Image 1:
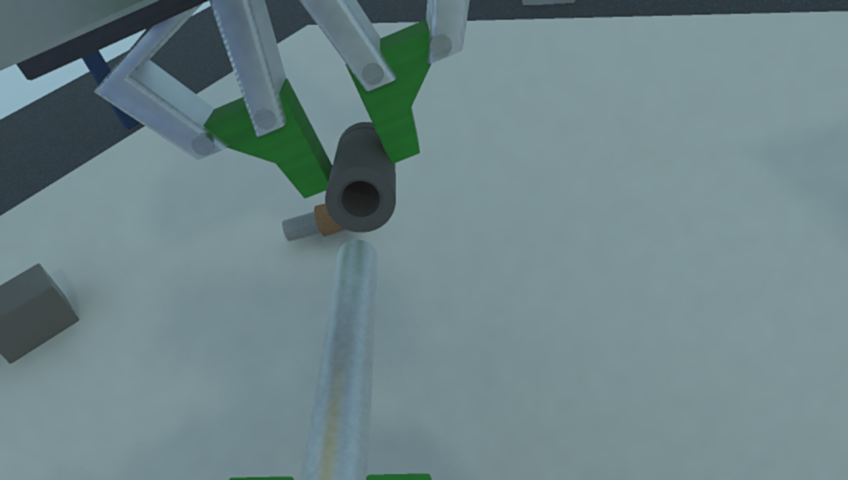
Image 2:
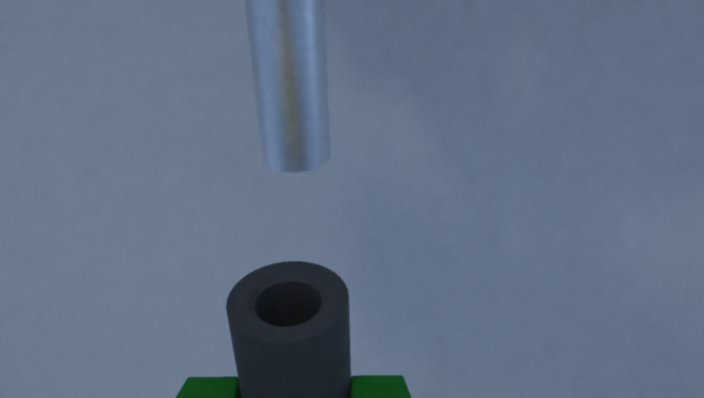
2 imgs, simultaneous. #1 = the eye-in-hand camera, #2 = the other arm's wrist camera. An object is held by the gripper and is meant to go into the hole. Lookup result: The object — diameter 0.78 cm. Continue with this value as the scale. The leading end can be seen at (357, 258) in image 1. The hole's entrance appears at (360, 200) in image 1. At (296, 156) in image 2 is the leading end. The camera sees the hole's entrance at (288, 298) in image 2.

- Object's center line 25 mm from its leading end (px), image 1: (350, 329)
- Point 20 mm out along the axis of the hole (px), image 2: (273, 150)
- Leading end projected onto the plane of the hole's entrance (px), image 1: (361, 222)
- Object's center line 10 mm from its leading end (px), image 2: (289, 70)
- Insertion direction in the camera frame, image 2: [0.02, 0.86, 0.52]
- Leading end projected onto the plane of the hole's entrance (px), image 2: (305, 274)
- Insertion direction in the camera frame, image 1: [-0.04, -0.43, 0.90]
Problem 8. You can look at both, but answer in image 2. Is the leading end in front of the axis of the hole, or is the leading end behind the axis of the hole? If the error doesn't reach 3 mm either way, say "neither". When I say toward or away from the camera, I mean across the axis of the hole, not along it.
Behind
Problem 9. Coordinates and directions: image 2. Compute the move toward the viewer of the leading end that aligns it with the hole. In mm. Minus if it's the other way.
4
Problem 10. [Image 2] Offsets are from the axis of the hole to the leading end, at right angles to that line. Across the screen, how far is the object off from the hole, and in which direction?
2 mm to the right
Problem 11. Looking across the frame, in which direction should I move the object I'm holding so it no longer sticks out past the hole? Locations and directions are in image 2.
To the left.
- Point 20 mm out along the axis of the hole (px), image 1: (355, 241)
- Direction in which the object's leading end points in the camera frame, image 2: [0.02, 0.86, 0.52]
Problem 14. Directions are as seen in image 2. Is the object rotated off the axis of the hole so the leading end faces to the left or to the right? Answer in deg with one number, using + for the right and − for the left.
0
